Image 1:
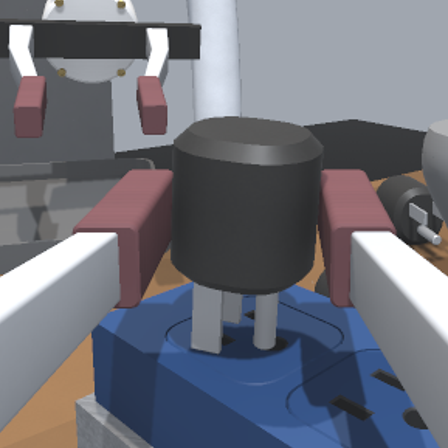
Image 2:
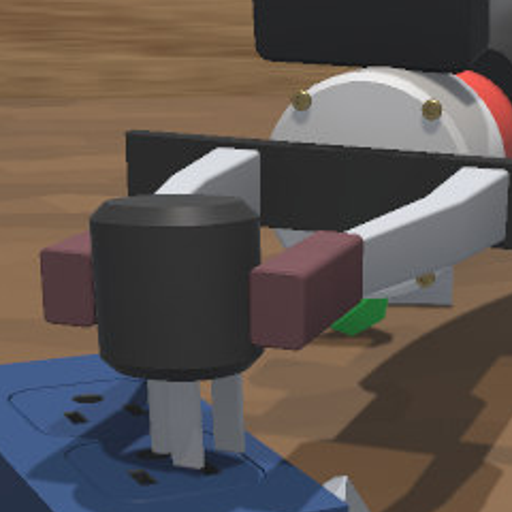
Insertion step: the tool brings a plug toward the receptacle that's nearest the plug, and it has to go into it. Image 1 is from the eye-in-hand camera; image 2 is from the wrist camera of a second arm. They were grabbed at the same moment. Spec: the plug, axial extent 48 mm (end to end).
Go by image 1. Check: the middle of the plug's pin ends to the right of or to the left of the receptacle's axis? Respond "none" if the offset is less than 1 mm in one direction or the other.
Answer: Left
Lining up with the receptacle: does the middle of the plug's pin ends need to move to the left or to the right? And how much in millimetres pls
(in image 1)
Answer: Right, 4 mm
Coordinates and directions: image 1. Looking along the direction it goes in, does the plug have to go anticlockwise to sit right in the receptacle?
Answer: No
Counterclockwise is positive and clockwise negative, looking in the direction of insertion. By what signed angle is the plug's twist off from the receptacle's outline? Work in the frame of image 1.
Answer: +29°
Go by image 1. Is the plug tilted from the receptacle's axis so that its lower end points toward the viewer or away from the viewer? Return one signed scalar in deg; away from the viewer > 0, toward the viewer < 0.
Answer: +4
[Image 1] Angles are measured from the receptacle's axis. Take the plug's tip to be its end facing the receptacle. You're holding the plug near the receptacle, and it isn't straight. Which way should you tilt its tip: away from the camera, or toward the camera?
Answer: toward
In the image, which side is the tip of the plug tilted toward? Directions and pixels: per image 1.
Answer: Left
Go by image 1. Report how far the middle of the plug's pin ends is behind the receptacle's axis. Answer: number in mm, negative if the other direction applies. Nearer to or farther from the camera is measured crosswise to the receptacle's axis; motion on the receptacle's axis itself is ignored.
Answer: -4
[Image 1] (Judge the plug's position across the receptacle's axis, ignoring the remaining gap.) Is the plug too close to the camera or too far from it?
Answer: Too close
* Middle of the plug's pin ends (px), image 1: (238, 339)
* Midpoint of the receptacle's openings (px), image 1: (254, 334)
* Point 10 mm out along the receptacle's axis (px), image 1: (254, 292)
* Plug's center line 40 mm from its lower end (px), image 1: (248, 166)
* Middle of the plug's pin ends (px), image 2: (188, 455)
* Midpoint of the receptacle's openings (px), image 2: (164, 463)
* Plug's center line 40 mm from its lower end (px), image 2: (176, 244)
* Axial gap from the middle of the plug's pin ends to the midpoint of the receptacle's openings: 1 mm
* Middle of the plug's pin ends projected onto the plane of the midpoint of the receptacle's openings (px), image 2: (188, 459)
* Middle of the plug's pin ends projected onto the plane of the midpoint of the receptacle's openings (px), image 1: (238, 342)
